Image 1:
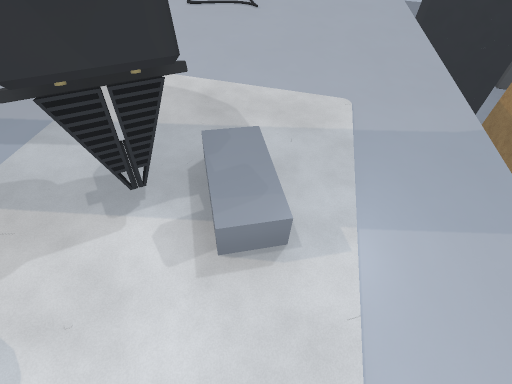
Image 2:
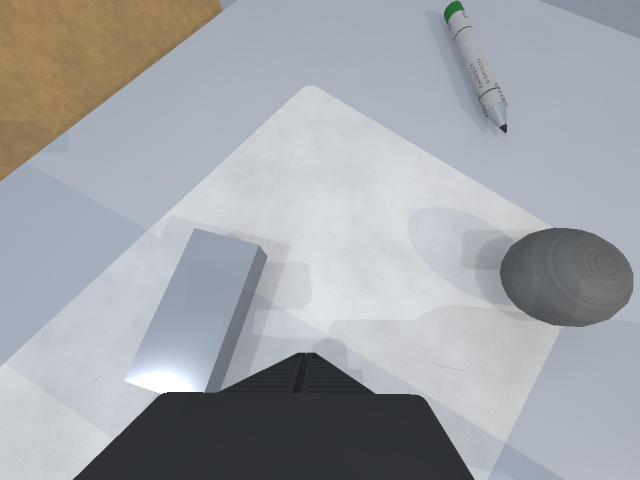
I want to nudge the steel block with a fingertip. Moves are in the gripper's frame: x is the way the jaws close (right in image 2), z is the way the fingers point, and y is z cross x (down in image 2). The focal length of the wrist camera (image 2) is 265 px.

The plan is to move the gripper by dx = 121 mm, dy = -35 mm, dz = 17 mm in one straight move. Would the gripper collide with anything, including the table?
Yes.

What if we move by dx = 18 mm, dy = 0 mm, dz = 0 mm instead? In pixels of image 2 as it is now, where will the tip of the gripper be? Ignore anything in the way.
(338, 358)
